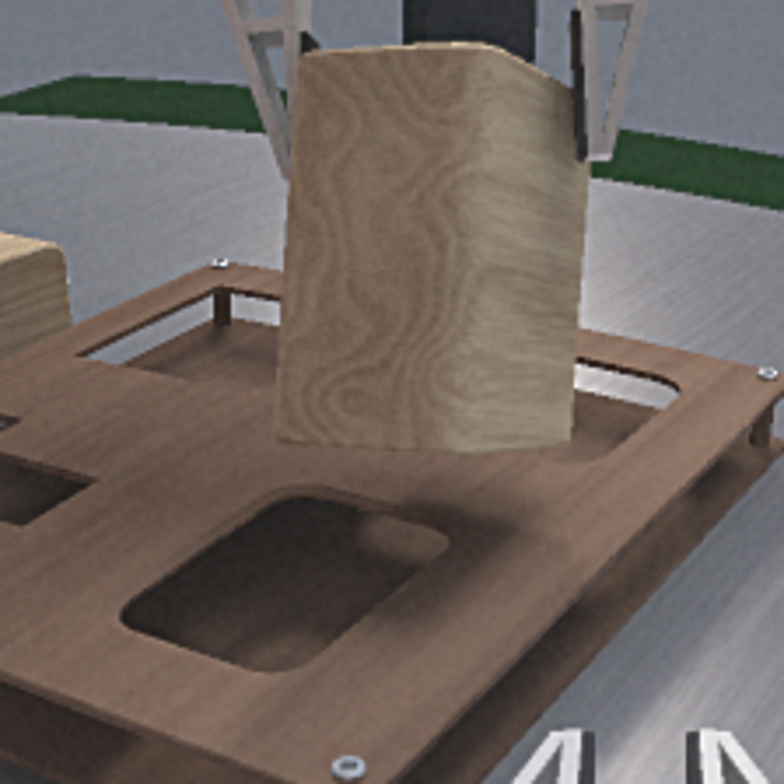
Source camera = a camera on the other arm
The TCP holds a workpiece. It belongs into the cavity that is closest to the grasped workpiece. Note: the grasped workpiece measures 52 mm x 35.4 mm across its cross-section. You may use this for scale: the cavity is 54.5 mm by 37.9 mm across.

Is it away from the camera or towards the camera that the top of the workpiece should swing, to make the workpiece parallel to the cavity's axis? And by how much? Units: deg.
Towards, 21°

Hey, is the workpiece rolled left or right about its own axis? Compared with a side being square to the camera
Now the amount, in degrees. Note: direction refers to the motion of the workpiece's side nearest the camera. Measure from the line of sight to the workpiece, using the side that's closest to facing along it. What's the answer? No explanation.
Left, 26°

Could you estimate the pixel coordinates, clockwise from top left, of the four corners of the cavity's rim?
(100, 614), (292, 482), (465, 528), (285, 677)

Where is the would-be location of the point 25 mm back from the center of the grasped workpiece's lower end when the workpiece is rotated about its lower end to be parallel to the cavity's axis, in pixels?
(430, 305)

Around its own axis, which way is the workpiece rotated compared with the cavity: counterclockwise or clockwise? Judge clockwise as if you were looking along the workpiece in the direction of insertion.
Counterclockwise

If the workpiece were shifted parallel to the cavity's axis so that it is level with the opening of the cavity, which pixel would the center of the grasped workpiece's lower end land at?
(429, 534)

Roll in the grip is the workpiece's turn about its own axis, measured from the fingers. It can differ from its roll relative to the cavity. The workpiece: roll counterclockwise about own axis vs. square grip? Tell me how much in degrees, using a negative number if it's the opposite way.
-21

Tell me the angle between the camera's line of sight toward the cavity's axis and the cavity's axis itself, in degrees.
61°

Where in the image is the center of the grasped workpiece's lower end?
(429, 443)

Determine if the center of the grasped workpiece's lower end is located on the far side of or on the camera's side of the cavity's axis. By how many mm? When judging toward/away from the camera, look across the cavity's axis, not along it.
Far side, 10 mm

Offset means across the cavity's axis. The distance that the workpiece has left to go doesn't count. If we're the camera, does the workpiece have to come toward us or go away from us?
toward us

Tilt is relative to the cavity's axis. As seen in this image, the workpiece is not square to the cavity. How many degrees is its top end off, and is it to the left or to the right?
4 degrees, to the right

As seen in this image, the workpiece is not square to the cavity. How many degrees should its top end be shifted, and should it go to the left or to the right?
4 degrees, to the left

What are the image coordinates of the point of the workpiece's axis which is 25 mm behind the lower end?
(438, 297)

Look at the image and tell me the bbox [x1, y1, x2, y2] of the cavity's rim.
[100, 482, 465, 677]

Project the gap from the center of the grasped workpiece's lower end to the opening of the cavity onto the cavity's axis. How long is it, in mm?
18 mm

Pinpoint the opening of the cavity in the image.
(288, 568)
